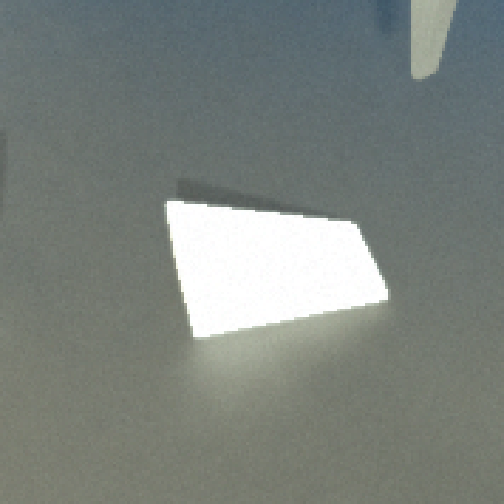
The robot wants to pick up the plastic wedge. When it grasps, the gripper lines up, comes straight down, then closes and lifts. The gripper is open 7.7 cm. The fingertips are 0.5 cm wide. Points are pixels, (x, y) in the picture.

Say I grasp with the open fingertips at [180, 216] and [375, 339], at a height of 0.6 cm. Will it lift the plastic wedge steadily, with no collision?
Yes.
